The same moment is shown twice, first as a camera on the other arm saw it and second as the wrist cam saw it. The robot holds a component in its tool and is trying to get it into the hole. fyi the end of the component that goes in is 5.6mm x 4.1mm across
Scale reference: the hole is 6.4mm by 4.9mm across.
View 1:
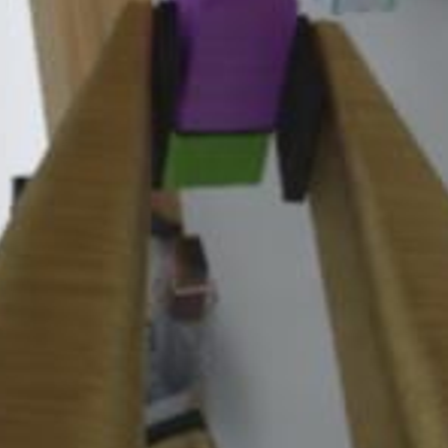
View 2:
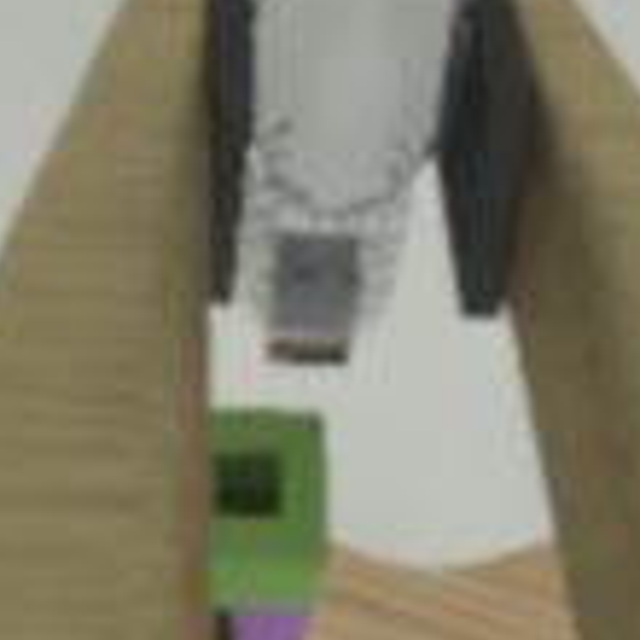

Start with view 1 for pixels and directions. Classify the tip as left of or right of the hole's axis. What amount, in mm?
Right, 0.6 mm
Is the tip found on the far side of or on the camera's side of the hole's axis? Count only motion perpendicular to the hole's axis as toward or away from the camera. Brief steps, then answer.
View 1: tip at [189, 250], hole at [203, 150]
View 2: tip at [306, 339], hole at [238, 482]
Let g be the gap along the axis, d the offset away from view 1's camera, and s the offset to the right in view 1
s ≈ 0.6 mm
In view 1 it looks 12.8 mm out along the axis: 0.76 g - 0.65 d = 12.8
In view 2 it looks 2.7 mm across the axis (right is positive): 0.87 d - 0.49 s = 2.7
Solving: g = 19.8 mm, d = 3.4 mm
=> Far side
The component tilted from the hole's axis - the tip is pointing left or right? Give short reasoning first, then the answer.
Tip at [189, 250]
30 mm back along its center line: [172, 409]
If it were straight, that would be at [160, 407]
The difference has a component of 12.1 px right
At about 6.98 px/mm, that's 12.1 / 6.98 = 1.7 mm
Its back end leans asin(1.7 / 30) = 3° that way, so its tip points left
=> Left
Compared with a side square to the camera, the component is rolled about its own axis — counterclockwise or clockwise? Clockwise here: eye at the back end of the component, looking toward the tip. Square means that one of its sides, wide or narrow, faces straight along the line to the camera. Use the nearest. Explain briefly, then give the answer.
Across its tip, its midline runs from [174, 251] to [204, 249]
Square to the camera, that would run from [174, 248] to [205, 252]
So it's rolled about 16° clockwise
=> Clockwise
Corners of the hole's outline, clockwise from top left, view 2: [196, 448], [281, 451], [280, 517], [194, 514]
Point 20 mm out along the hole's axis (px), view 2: [262, 359]
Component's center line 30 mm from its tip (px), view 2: [350, 79]
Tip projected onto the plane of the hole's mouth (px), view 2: [278, 461]
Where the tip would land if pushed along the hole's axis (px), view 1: [211, 133]
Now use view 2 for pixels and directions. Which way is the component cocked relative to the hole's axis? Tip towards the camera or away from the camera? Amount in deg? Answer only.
Towards, 3°
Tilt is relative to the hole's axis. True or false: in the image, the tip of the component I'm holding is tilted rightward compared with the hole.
True
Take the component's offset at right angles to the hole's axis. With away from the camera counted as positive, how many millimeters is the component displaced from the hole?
2.3 mm
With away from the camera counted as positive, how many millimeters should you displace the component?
-2.3 mm
